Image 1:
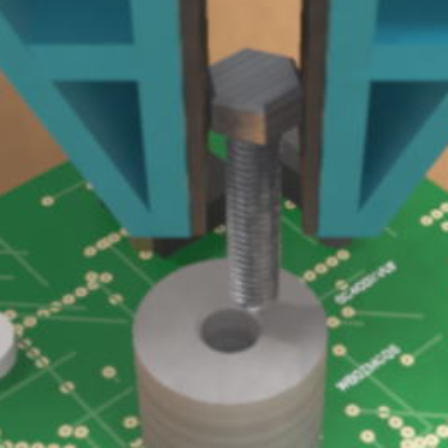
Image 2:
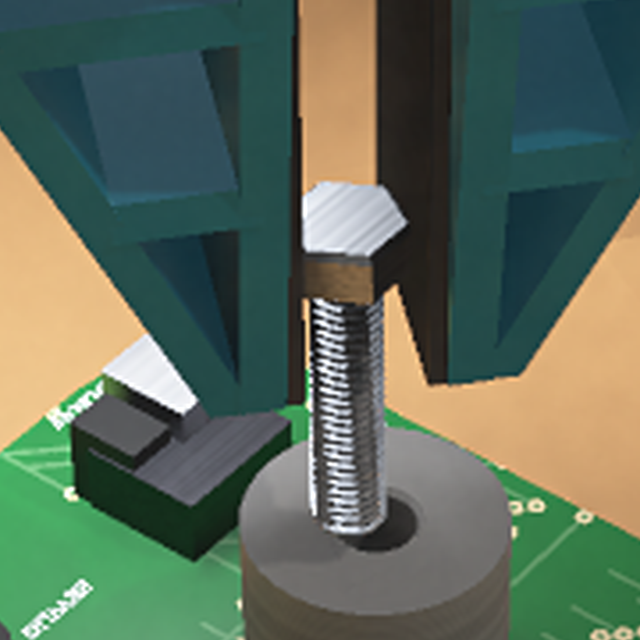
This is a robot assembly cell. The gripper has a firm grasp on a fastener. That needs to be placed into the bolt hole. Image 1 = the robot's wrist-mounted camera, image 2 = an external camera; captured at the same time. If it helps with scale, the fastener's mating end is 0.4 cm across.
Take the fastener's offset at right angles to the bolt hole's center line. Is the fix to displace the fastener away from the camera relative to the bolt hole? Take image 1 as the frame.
No
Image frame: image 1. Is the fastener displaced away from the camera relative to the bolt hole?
Yes
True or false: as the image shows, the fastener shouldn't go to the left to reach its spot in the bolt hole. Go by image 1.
False
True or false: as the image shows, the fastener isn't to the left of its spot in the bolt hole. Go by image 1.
True
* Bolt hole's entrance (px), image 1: x=230, y=327
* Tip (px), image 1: x=253, y=292
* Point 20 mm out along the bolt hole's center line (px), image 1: x=226, y=123
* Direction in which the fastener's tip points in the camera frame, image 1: [0.00, 0.71, 0.70]
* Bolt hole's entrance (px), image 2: x=375, y=518
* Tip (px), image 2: x=348, y=514
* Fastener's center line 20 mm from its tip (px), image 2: x=345, y=225
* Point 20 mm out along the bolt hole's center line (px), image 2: x=373, y=234
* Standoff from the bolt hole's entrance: 2 mm
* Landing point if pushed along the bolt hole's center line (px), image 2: x=349, y=543
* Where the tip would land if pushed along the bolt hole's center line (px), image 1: x=253, y=312
